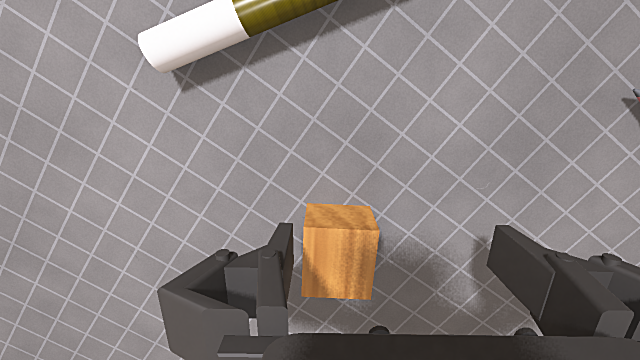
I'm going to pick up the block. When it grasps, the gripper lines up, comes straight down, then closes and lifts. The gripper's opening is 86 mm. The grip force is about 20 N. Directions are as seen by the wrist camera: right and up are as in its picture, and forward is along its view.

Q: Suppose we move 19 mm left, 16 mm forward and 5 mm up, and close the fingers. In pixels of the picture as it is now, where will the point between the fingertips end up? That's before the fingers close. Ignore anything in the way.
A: (344, 226)

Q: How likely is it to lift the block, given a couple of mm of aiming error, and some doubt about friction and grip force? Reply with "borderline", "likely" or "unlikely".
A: likely

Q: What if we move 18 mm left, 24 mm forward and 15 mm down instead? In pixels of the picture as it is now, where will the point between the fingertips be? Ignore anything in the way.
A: (345, 262)

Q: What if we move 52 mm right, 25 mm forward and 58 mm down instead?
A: (479, 343)
